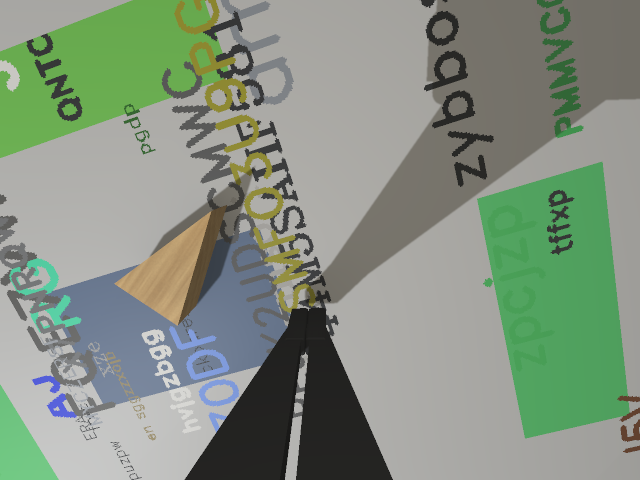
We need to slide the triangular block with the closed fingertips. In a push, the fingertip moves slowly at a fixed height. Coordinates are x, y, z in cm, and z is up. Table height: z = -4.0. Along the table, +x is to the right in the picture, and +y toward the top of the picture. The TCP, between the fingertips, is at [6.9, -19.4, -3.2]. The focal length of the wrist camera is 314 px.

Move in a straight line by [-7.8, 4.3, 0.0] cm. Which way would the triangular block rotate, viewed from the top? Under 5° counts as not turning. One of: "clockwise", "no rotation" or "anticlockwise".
anticlockwise

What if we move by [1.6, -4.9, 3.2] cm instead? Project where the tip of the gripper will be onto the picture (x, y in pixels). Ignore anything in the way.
[341, 451]

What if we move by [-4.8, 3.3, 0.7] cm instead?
[204, 256]

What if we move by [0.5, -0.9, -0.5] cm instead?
[319, 325]
